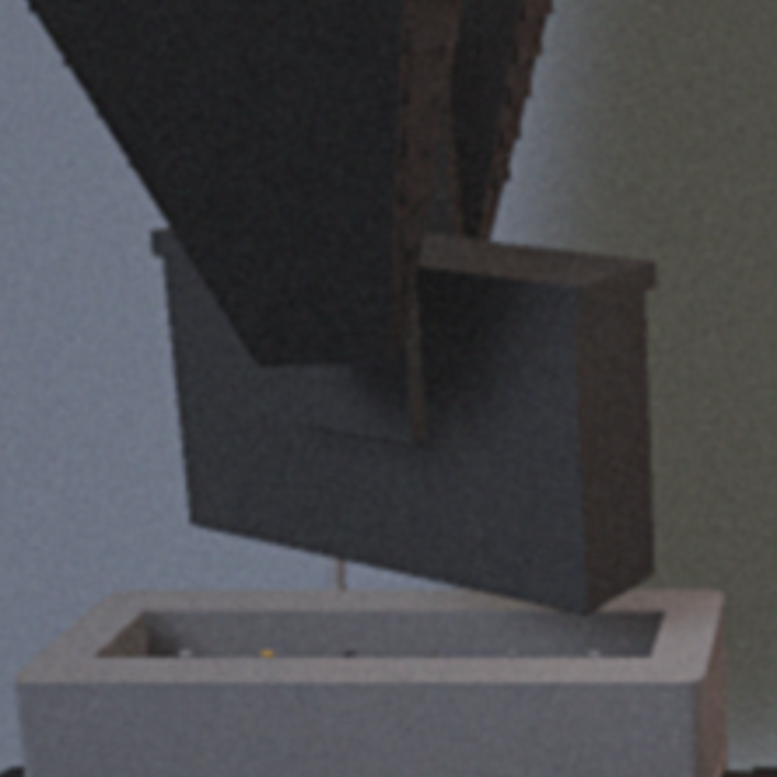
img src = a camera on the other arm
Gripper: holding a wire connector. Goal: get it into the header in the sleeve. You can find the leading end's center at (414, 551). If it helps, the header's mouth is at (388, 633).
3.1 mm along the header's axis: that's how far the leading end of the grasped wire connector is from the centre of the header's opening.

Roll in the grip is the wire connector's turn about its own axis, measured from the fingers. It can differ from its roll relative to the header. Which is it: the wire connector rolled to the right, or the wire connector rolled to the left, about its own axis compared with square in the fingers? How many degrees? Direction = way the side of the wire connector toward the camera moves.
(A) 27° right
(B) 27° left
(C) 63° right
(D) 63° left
B
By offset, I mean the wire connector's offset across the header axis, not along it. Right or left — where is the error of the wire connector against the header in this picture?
Right
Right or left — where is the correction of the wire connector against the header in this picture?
Left
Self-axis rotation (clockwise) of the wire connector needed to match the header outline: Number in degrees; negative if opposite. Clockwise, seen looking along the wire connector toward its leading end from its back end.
-27
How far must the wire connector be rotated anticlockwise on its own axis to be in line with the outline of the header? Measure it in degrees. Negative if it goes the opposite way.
+27
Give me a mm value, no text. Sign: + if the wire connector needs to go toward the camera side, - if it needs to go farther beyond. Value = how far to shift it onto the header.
8.6
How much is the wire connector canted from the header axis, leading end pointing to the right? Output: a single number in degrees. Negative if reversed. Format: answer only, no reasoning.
0
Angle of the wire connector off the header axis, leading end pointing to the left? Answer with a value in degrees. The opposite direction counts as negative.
0
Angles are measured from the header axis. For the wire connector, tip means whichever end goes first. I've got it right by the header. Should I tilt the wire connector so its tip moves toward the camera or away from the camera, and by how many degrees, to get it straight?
Tip toward the camera, 2°
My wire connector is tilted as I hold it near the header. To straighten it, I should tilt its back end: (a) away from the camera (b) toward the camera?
a
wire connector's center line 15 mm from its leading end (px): (401, 365)
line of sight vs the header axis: 68°
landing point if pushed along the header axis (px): (417, 588)
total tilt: 2°
